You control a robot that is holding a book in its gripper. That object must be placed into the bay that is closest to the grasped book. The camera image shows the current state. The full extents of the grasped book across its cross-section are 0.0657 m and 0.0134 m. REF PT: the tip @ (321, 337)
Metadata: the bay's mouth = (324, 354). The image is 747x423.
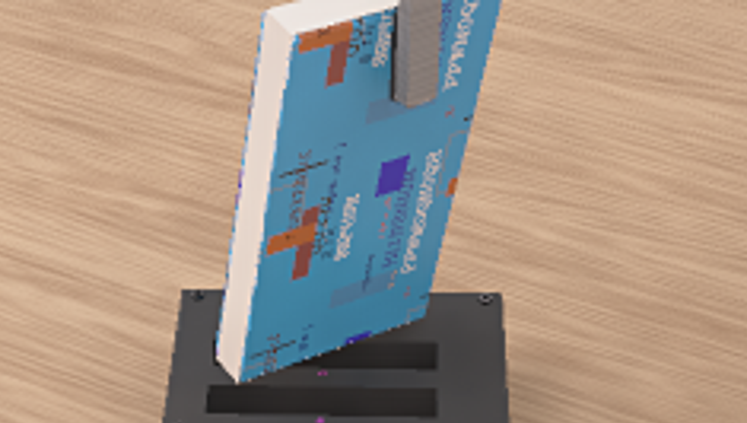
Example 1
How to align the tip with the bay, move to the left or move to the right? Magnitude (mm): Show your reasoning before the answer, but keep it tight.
Tip at (321, 337), bay at (324, 354)
Gap along the axis ≈ 7.4 mm
Pushed straight in, it lands at (320, 359)
Its miss has a component of 3.1 px to the left
Scale that way ≈ 3.38 px/mm
Offset = 3.1 / 3.38 = 0.9 mm
Answer: 0.9 mm right
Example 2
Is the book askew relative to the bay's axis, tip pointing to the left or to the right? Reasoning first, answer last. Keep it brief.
Tip at (321, 337)
50 mm back along its center line: (348, 196)
If it were straight, that would be at (322, 183)
The difference has a component of 26.5 px to the right
At about 3.66 px/mm, that's 26.5 / 3.66 = 7.2 mm
Its top leans asin(7.2 / 50) = 8° that way, so its tip points to the left
Answer: Left
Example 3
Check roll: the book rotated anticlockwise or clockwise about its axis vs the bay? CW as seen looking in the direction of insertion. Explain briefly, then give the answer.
Across its tip, its midline runs from (228, 370) to (409, 306)
Matched to the bay, that would run from (211, 322) to (429, 352)
So it's rolled about 37° anticlockwise
Answer: Anticlockwise
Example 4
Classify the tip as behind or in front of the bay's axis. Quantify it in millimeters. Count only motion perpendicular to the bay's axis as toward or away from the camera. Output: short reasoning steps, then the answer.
Tip at (321, 337), bay at (324, 354)
Gap along the axis ≈ 7.4 mm
Pushed straight in, it lands at (320, 359)
Its miss has a component of 4.9 px toward the viewer
Scale that way ≈ 1.96 px/mm
Offset = 4.9 / 1.96 = 2.5 mm
Answer: 2.5 mm in front
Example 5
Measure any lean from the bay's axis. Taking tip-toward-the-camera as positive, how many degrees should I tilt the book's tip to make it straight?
6 degrees
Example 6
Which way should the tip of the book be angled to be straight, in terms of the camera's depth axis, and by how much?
Toward the camera, 6°
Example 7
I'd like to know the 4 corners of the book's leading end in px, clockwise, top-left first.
(218, 358), (398, 295), (420, 318), (239, 382)
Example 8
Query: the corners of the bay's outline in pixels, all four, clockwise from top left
(214, 338), (436, 342), (436, 370), (210, 366)
